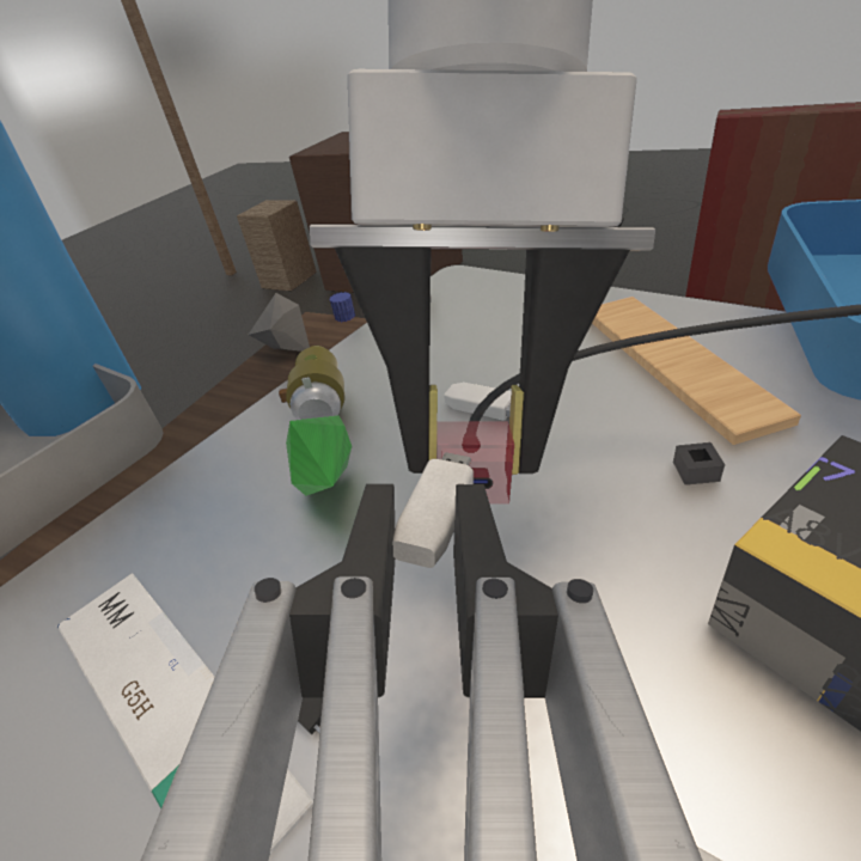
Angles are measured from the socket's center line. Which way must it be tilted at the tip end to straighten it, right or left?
left

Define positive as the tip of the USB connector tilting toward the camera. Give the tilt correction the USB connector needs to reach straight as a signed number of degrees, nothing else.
-6

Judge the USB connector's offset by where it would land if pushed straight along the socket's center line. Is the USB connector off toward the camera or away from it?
toward

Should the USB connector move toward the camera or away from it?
away

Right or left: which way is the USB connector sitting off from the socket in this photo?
left

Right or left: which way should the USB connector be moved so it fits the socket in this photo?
right

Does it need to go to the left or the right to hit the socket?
right
